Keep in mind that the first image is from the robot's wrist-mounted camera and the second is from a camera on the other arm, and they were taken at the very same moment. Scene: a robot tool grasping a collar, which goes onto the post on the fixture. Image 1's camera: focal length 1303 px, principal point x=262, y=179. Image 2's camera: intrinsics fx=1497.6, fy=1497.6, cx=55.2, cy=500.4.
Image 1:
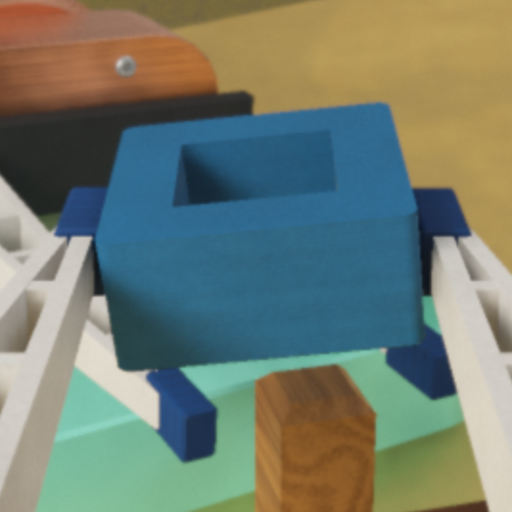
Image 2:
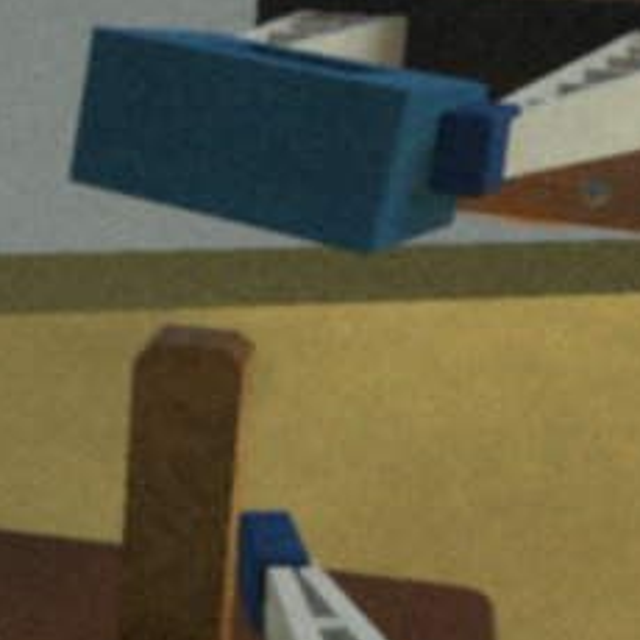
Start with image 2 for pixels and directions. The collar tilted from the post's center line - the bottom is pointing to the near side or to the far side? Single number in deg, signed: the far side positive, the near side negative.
-1

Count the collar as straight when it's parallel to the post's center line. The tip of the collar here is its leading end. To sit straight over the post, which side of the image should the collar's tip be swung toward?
Right

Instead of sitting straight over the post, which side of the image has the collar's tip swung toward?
Left

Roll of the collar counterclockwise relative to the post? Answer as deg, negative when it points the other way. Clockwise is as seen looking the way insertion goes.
-15

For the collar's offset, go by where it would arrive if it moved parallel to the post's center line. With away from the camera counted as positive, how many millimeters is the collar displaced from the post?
2 mm

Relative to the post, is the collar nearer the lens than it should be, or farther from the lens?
Farther
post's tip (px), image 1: x=314, y=382
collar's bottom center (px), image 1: x=269, y=286
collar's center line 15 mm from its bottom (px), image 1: x=256, y=177
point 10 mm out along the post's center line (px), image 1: x=315, y=314
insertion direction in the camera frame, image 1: [0.00, 0.94, 0.34]
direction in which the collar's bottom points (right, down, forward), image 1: [0.11, 0.91, 0.39]
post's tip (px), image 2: x=196, y=336
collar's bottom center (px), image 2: x=268, y=203
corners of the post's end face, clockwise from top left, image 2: x=165, y=323, x=238, y=330, x=229, y=349, x=153, y=342
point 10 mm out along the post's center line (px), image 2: x=202, y=253
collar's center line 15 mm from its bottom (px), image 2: x=295, y=71
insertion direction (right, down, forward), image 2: [-0.03, 0.93, 0.37]
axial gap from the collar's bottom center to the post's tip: 16 mm
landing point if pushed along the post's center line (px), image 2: x=256, y=336
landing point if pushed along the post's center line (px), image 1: x=269, y=397
